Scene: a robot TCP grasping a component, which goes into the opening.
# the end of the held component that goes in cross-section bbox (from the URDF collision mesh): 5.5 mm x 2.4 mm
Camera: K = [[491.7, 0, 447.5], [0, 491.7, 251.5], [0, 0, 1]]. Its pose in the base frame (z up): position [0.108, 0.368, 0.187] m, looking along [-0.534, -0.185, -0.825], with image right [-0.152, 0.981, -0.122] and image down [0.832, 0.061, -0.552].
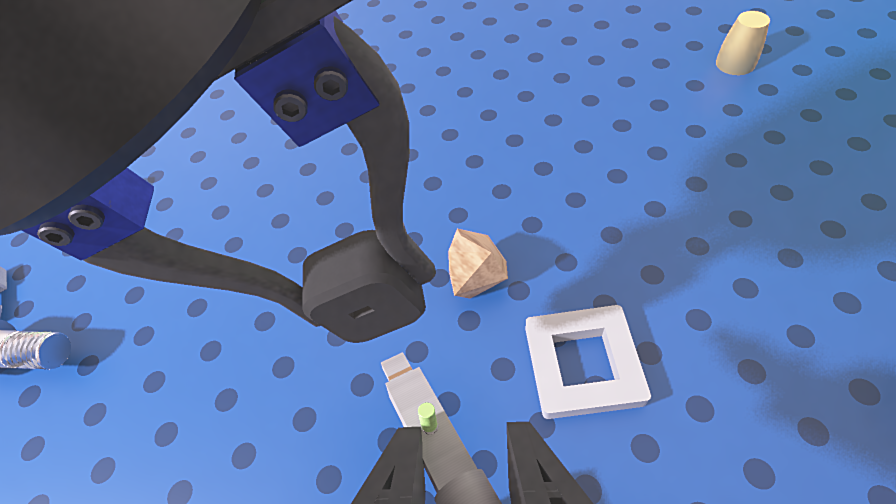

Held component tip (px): (392, 360)
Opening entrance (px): (361, 312)
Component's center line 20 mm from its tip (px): (430, 432)
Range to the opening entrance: 13.4 cm
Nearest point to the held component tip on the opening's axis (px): (367, 380)
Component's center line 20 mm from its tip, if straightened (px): (403, 448)
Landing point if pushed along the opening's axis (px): (383, 290)

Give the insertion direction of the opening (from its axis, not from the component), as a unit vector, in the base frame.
[-0.94, -0.34, -0.05]

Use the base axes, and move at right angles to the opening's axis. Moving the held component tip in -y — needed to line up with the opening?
Yes

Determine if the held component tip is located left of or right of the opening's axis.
Right

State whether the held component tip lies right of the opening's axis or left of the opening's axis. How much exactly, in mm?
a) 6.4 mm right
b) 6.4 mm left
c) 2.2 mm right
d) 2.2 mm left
a

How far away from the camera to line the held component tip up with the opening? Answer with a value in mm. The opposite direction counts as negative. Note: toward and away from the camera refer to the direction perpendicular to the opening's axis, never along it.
9.2

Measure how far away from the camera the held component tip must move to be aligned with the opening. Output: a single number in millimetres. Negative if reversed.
9.2

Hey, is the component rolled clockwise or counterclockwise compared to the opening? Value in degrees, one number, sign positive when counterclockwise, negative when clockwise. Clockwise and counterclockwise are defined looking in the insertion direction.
-23

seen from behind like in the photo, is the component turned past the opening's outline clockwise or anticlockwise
clockwise

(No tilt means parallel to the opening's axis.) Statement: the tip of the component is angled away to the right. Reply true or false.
false

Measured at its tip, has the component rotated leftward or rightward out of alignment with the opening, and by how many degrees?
Leftward, 17°

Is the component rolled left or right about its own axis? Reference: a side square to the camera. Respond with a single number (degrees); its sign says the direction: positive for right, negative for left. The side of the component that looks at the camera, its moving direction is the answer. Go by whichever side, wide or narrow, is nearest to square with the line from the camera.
8

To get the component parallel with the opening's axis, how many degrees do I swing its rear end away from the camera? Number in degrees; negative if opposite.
11

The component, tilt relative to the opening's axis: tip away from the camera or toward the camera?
Away

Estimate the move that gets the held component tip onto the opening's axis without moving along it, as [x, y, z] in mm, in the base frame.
[3.1, -7.5, -7.7]

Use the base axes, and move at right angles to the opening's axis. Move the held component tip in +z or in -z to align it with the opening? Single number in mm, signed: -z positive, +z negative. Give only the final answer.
7.7
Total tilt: 20°
